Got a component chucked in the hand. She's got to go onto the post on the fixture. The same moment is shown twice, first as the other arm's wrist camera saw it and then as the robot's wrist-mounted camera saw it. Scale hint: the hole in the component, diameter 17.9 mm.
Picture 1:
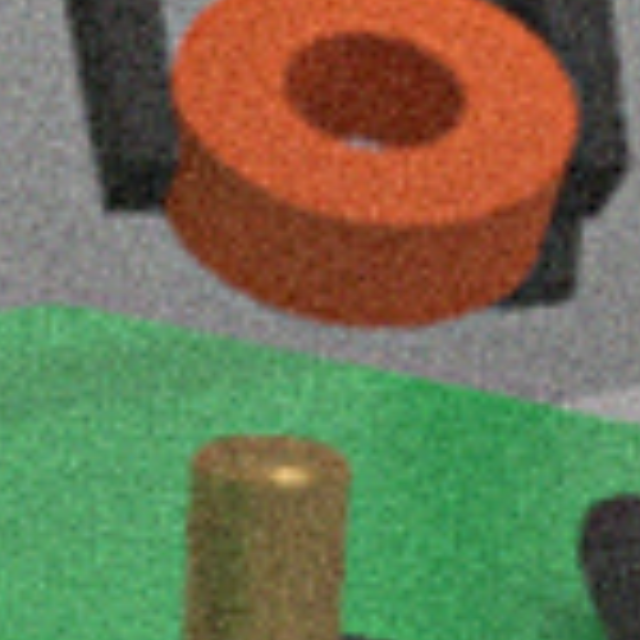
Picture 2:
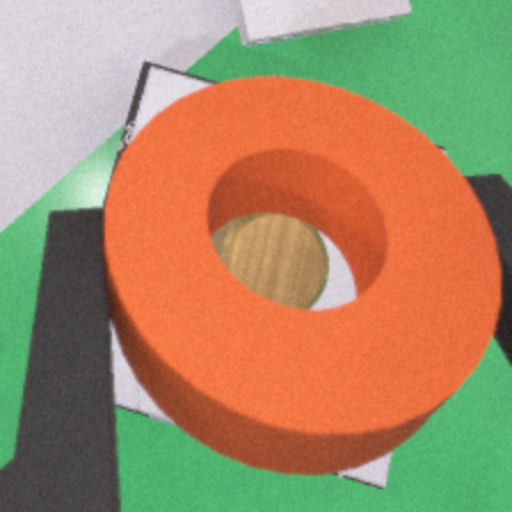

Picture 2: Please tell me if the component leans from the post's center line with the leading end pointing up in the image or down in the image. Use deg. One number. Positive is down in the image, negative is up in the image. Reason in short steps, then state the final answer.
Leading end at (275, 282)
10 mm back along its center line: (290, 239)
If it were straight, that would be at (299, 294)
The difference has a component of 53.4 px up in the image
At about 10.23 px/mm, that's 53.4 / 10.23 = 5.2 mm
Its back end leans asin(5.2 / 10) = 31° that way, so its leading end points down in the image
So: +31
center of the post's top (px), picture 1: (270, 451)
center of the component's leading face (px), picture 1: (348, 198)
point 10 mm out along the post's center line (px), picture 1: (276, 355)
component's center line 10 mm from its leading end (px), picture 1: (367, 119)
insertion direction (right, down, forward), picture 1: [-0.01, 0.95, 0.31]
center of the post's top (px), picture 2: (276, 263)
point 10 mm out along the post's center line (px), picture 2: (294, 270)
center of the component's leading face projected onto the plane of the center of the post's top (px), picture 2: (234, 261)
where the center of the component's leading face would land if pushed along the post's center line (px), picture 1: (332, 452)
